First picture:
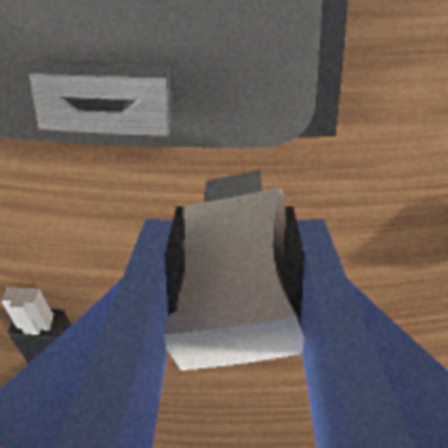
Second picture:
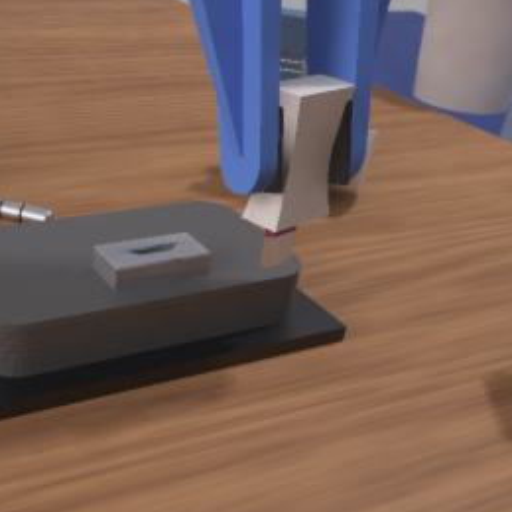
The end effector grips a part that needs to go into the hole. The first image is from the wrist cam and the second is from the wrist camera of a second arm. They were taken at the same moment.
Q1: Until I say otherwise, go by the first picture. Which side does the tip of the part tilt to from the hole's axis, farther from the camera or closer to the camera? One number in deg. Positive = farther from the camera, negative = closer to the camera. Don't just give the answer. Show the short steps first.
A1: If it were straight, the part would be seen about 40° from end-on
It's seen about 39° from end-on
Its tail end leans 40 - 39 = 1° closer to the camera, so its tip points farther from the camera
Answer: 1

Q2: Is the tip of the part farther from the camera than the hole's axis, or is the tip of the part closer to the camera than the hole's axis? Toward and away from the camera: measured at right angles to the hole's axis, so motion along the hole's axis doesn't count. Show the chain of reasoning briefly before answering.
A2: The first picture: tip at [233, 177], hole at [98, 106]
The second picture: tip at [276, 262], hole at [153, 248]
Let g be the gap along the axis, d the offset away from the first picture's camera, and s the offset to the right in the first picture
s ≈ 28.9 mm
In the first picture it looks 4.6 mm out along the axis: 0.58 g + 0.79 d - 0.18 s = 4.6
In the second picture it looks -0.5 mm out along the axis: 0.91 g - 0.4 d + 0.14 s = -0.5
Solving: g = 0.3 mm, d = 12.2 mm
Answer: Farther

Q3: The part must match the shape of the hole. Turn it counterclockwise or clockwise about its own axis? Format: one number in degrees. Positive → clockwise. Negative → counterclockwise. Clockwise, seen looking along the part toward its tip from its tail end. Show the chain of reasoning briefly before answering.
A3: Across its tip, its midline runs from [208, 182] to [259, 172]
Matched to the hole, that would run from [207, 177] to [259, 177]
So it's rolled about 15° counterclockwise
Answer: 15

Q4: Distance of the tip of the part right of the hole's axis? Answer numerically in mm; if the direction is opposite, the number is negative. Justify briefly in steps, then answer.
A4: Tip at [233, 177], hole at [98, 106]
Gap along the axis ≈ 0.2 mm
Pushed straight in, it lands at [233, 177]
Its miss has a component of 145.3 px right
Scale that way ≈ 5.04 px/mm
Offset = 145.3 / 5.04 = 28.8 mm
Answer: 28.8
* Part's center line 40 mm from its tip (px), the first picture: [235, 335]
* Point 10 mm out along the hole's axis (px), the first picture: [87, 136]
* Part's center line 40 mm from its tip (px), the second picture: [309, 94]
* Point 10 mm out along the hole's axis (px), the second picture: [157, 211]
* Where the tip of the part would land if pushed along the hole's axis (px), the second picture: [276, 263]

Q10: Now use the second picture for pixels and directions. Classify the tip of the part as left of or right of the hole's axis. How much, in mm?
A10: Right, 31.2 mm

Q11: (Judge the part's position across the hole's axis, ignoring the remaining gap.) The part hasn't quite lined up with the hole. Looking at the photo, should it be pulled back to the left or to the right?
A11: It should be pulled back to the left.
